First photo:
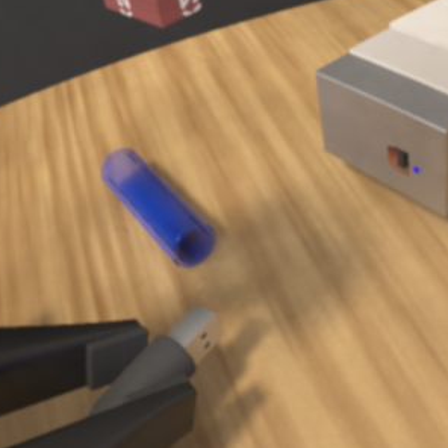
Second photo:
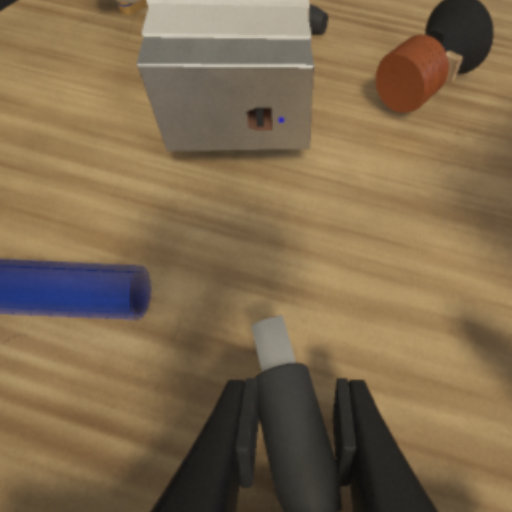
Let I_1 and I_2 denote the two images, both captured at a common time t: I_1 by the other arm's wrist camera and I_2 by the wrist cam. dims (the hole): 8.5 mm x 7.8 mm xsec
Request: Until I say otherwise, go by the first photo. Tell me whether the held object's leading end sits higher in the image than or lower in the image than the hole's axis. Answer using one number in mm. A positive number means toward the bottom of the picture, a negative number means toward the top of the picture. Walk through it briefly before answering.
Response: Leading end at x=209, y=318, hole at x=398, y=159
Gap along the axis ≈ 68.7 mm
Pushed straight in, it lands at x=399, y=173
Its miss has a component of 11.7 px toward the bottom of the picture
Scale that way ≈ 3.56 px/mm
Offset = 11.7 / 3.56 = 3.3 mm
Answer: 3.3
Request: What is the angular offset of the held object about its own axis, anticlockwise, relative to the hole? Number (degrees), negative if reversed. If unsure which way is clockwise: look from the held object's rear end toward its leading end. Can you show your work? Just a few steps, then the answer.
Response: Across its leading end, its midline runs from x=198, y=312 to x=220, y=324
Matched to the hole, that would run from x=198, y=312 to x=220, y=324
So it's rolled about 0°
Answer: 0
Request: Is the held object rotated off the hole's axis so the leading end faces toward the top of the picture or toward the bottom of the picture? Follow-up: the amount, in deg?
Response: 8° up
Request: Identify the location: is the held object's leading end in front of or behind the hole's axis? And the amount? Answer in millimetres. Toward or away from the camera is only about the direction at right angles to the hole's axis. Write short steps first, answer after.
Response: The first photo: leading end at x=209, y=318, hole at x=398, y=159
The second photo: leading end at x=267, y=325, hole at x=259, y=119
Let g be the gap along the axis, d the offset away from the first photo's camera, and s the offset downward in the first photo
s ≈ 3.3 mm
In the first photo it looks 58.0 mm out along the axis: 0.81 g + 0.58 d - 0.01 s = 58.0
In the second photo it looks 0.4 mm across the axis (right is positive): -0.61 d + 0.79 s = 0.4
Solving: g = 69.1 mm, d = 3.6 mm
Answer: 3.6 mm behind
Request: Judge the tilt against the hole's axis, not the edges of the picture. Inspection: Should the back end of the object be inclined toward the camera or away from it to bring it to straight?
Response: The back end should be inclined 8° away from the camera.
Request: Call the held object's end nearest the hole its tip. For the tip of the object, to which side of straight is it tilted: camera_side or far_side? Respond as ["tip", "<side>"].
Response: ["tip", "far_side"]
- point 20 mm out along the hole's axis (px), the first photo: x=348, y=196
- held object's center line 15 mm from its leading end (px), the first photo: x=168, y=361
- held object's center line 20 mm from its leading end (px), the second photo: x=289, y=410
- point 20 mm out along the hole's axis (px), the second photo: x=261, y=163
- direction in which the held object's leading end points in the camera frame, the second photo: [-0.30, -0.81, 0.50]
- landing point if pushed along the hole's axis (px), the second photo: x=261, y=132
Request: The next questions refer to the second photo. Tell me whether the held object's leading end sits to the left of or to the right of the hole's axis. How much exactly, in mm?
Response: 0.4 mm right
